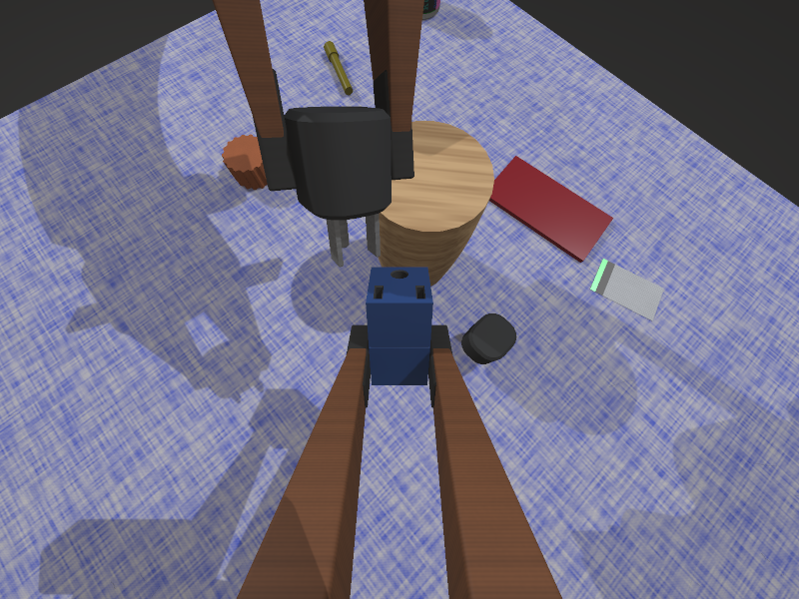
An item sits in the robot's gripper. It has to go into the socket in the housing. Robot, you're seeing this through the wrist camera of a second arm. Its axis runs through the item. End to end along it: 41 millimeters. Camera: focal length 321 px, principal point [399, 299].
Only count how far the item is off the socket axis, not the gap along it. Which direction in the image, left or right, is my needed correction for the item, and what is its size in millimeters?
Right, 15.6 mm

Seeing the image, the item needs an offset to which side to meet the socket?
The right

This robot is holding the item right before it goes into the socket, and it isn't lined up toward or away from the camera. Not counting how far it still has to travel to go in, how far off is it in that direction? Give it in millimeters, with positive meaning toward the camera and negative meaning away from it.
-11.1 mm

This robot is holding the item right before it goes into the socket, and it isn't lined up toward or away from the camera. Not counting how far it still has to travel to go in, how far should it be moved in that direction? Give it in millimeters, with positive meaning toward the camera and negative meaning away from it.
+11.1 mm

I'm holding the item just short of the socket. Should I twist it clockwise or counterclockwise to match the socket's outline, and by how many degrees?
Clockwise, 32 degrees.

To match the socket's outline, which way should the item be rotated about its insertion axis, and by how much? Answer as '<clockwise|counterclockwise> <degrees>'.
clockwise 32
